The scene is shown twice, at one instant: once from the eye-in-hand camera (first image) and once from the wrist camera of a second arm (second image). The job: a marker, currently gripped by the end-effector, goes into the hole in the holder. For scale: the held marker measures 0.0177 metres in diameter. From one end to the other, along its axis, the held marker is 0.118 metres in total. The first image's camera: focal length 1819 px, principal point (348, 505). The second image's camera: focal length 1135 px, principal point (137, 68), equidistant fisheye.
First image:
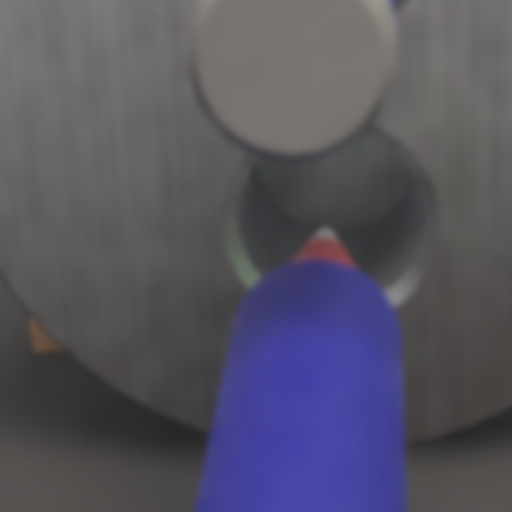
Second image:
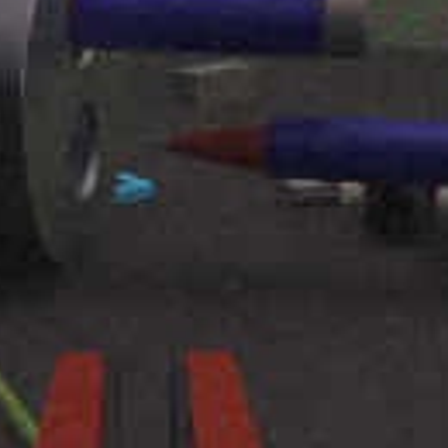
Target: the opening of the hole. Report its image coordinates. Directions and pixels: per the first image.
(330, 223)

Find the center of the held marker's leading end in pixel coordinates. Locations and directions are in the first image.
(325, 235)

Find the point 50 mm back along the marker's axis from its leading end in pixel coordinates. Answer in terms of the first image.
(312, 385)

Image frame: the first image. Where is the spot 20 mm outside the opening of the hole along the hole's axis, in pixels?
(326, 271)

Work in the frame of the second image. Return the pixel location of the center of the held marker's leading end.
(139, 141)

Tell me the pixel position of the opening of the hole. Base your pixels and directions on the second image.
(84, 150)

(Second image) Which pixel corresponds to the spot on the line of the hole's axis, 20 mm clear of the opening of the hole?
(152, 154)

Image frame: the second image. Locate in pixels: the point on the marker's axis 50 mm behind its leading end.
(315, 149)

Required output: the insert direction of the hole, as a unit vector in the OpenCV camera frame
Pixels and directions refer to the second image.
[-0.97, -0.03, 0.25]

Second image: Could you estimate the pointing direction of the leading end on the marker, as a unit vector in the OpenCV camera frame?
[-0.97, -0.03, 0.25]

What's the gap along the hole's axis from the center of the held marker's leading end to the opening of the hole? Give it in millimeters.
16.4 mm

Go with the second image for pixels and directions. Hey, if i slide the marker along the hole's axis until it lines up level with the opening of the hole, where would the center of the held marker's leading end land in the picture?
(84, 138)

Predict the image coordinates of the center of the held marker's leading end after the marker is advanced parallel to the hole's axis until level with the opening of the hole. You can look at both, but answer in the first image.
(329, 197)

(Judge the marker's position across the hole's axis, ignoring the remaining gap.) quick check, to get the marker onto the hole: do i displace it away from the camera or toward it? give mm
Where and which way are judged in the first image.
away from the camera, 3.5 mm

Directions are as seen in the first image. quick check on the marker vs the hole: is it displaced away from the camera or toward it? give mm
toward the camera, 3.5 mm

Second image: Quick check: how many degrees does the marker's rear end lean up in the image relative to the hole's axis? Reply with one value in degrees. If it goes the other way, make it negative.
0
